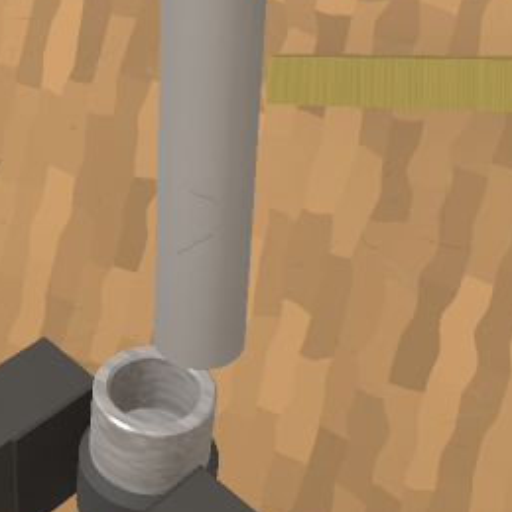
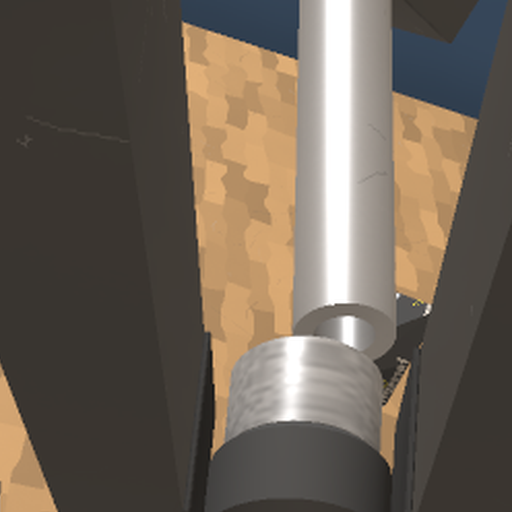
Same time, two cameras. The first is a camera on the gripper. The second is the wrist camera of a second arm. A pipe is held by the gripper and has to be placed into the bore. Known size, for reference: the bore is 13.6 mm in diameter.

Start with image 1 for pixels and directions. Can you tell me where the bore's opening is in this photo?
x=155, y=386
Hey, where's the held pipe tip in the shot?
x=199, y=338
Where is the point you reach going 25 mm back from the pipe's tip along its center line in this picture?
x=205, y=190
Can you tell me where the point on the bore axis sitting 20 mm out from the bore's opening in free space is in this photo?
x=165, y=276
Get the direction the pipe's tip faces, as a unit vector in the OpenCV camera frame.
[-0.03, 0.92, 0.39]
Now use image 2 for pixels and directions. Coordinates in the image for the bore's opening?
x=306, y=382
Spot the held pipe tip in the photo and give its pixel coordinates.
x=344, y=336
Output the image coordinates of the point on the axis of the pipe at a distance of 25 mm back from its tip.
x=344, y=179
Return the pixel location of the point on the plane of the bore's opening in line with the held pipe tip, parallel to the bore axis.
x=340, y=401
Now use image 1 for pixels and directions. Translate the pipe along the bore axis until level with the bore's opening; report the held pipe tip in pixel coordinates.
x=193, y=391
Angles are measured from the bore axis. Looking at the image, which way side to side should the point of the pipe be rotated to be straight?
Left
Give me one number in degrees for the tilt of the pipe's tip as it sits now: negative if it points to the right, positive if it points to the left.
-3.2°
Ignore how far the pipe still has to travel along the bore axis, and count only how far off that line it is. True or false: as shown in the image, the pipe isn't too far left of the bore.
True
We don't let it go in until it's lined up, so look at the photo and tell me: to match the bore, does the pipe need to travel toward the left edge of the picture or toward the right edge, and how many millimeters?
Toward the left edge, 6 mm
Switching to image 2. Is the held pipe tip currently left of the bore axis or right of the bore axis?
Right
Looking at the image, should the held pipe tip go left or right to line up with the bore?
Left
